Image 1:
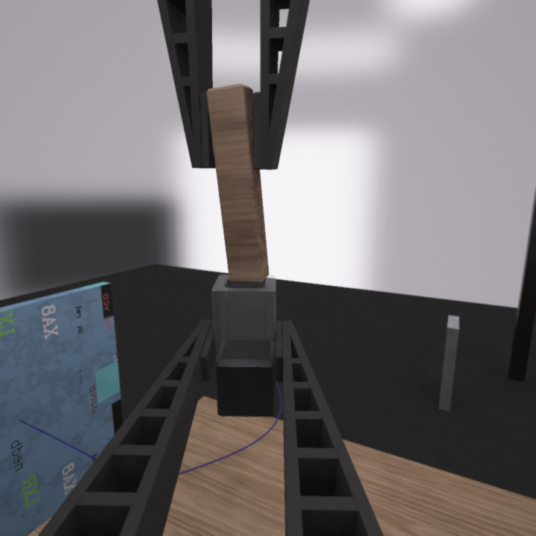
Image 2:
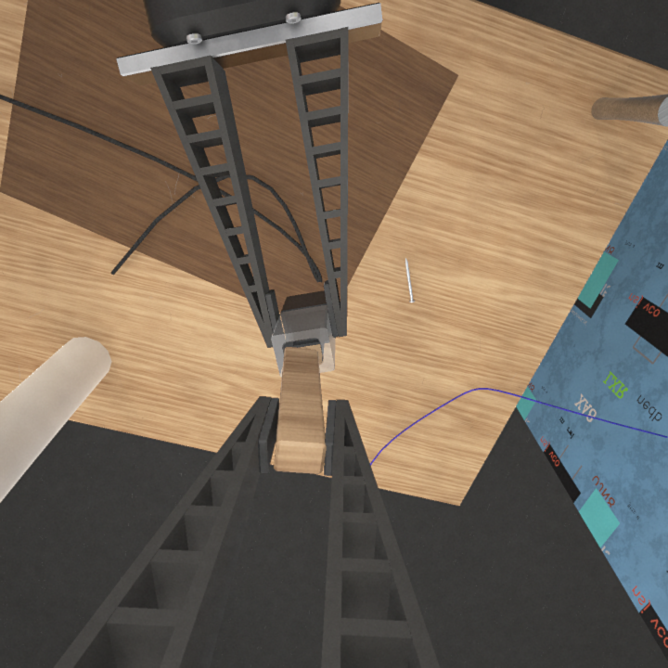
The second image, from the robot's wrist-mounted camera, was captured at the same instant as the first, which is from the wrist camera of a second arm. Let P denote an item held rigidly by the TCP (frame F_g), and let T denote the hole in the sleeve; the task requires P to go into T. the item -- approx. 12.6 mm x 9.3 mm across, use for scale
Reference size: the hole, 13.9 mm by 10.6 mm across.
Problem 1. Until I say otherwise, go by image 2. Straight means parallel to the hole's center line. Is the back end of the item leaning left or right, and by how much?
Right, 4°
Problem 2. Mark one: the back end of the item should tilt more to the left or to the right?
left
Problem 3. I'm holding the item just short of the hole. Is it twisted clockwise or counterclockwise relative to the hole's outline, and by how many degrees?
Clockwise, 18 degrees.
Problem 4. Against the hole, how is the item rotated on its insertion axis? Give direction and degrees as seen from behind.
Clockwise 18°
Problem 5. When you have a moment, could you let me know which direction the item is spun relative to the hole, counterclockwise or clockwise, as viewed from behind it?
Clockwise
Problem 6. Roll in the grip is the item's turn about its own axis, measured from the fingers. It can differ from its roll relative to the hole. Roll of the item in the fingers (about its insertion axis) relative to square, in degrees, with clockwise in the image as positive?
6°
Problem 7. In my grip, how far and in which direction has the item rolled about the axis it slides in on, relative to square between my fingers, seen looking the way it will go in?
6° clockwise
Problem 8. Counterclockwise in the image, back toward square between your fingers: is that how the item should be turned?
Yes
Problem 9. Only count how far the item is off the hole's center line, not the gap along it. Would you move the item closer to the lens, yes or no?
Yes
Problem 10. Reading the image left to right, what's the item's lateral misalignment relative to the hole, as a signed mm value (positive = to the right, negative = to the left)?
-0.7 mm
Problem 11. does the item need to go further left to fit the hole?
no
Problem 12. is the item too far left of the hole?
yes
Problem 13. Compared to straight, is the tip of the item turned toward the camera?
No
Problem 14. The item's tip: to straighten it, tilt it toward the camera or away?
Toward, by 2°.
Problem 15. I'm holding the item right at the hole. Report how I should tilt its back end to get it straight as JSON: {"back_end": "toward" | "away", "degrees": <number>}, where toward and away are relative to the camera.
{"back_end": "away", "degrees": 2}
